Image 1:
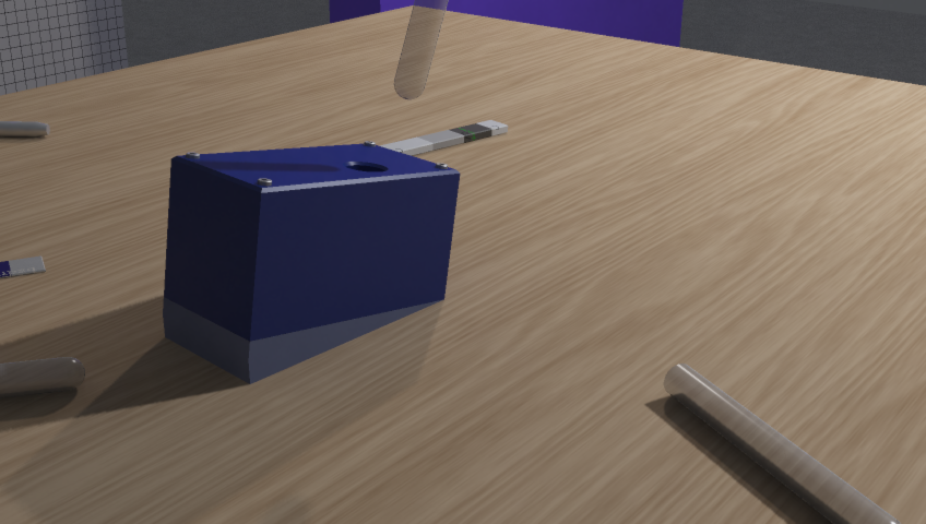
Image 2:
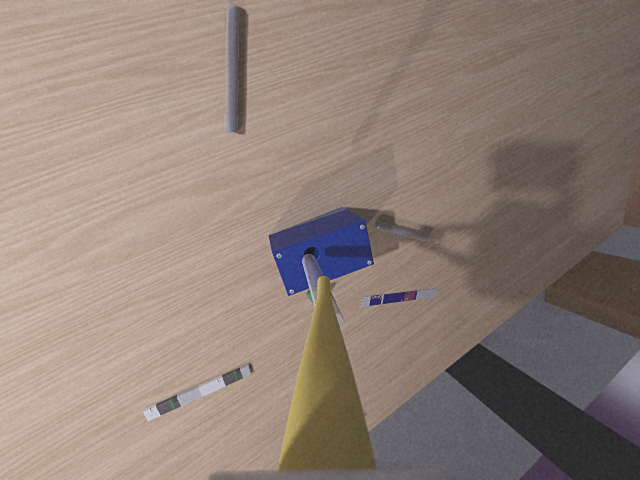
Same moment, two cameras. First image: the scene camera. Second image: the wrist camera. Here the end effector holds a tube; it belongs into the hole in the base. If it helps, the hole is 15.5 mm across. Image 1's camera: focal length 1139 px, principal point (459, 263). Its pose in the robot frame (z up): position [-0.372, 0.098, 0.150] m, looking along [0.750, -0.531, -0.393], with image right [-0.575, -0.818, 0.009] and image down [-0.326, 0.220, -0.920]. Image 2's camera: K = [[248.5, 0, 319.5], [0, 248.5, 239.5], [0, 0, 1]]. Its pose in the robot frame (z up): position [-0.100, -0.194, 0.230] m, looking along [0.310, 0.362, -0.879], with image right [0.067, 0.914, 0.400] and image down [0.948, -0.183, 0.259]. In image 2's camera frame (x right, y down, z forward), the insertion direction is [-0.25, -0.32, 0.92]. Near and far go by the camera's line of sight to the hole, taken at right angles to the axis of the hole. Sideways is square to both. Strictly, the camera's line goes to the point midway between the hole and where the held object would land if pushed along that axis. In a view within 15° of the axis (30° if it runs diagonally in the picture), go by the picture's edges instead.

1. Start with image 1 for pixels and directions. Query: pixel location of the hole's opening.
(365, 166)
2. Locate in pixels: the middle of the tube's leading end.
(405, 98)
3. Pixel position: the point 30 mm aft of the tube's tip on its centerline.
(426, 20)
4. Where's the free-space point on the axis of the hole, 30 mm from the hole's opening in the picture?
(373, 89)
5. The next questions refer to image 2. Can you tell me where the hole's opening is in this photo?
(312, 254)
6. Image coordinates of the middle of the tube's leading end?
(308, 259)
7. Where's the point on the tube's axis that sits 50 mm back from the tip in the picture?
(315, 279)
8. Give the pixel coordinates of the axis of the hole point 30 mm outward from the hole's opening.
(319, 266)
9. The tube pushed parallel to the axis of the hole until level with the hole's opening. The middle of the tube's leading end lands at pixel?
(302, 248)
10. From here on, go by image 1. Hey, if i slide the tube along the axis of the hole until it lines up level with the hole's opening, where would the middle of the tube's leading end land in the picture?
(397, 171)
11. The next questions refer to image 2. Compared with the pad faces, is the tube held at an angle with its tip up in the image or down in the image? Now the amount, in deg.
down, 7 degrees
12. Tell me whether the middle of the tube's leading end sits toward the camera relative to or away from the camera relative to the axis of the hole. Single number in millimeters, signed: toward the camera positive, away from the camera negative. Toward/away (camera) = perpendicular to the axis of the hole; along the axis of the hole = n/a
+11.5
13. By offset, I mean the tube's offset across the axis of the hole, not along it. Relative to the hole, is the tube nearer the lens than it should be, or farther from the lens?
Nearer
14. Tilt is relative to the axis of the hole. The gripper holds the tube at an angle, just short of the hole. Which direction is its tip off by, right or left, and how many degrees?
Right, 2 degrees
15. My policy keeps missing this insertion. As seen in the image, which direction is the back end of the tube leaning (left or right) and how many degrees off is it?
Left, 2 degrees
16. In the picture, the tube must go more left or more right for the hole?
More right
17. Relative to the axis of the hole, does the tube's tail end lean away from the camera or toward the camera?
toward
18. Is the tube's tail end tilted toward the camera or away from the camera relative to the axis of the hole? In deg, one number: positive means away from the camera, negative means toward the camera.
-9
